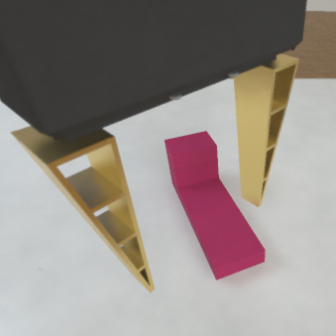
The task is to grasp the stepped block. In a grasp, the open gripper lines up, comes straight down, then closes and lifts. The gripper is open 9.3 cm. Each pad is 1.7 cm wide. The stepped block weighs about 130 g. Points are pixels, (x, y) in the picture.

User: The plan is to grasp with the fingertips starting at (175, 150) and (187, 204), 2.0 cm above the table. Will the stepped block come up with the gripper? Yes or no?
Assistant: Yes
